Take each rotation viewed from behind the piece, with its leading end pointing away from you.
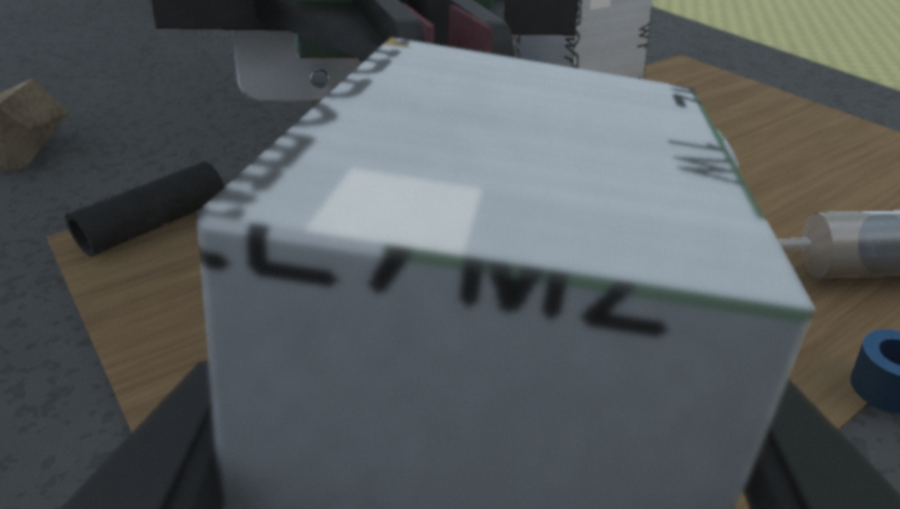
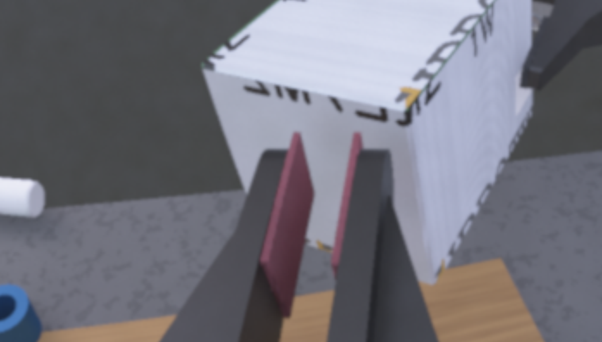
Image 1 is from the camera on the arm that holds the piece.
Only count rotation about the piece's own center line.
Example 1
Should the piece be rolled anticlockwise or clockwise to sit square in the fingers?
Anticlockwise
